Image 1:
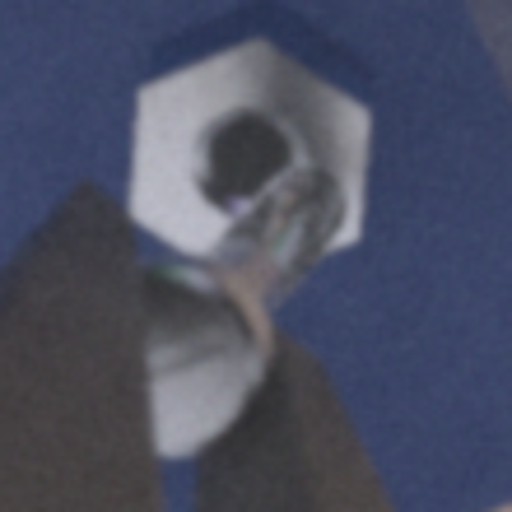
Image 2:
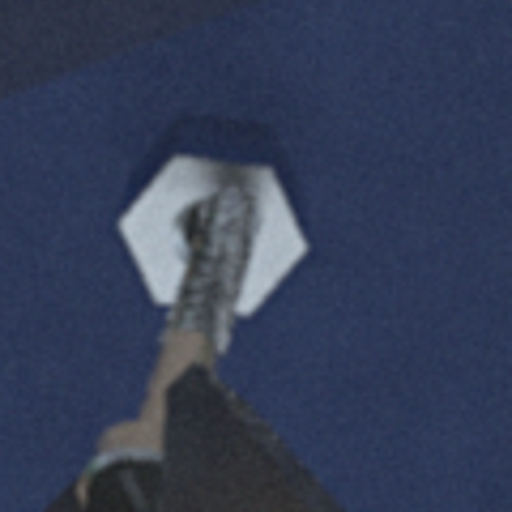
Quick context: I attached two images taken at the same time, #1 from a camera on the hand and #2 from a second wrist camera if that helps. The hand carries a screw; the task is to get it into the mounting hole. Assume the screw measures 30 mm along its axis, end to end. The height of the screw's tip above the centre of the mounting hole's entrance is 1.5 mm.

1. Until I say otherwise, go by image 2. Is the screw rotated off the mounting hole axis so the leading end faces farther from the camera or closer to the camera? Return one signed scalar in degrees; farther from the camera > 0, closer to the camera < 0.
-9
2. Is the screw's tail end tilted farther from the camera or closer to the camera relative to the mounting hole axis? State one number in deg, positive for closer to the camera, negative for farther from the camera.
-9
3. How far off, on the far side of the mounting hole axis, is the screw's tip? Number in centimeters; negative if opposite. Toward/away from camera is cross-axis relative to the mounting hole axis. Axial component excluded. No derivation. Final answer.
-0.29
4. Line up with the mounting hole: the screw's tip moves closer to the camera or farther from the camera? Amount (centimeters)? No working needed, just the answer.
Farther, 0.29 cm
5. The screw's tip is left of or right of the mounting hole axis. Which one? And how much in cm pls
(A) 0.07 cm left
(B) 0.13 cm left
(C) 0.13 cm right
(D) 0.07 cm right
C
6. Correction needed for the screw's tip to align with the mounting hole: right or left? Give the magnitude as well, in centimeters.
Left, 0.13 cm
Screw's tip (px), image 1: [308, 204]
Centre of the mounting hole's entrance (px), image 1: [249, 164]
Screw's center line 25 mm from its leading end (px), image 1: [191, 332]
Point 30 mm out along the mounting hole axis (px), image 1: [209, 416]
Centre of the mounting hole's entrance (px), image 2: [212, 236]
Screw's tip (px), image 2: [235, 208]
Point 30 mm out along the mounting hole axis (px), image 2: [190, 474]
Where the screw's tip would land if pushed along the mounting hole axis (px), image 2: [235, 198]
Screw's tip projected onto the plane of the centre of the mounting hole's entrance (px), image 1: [310, 194]
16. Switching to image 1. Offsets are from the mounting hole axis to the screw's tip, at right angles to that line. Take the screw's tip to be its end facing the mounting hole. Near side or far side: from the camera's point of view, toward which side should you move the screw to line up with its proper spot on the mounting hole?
Near side
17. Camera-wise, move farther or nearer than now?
Nearer
